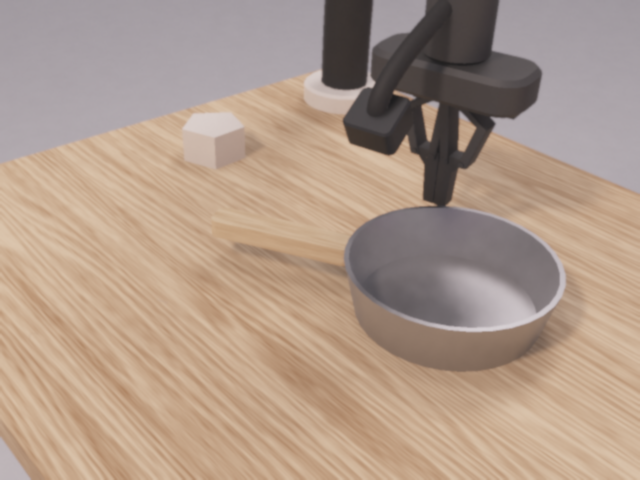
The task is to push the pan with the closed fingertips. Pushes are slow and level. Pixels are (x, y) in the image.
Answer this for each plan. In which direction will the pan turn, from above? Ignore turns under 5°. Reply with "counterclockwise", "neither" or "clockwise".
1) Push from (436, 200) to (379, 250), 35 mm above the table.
counterclockwise
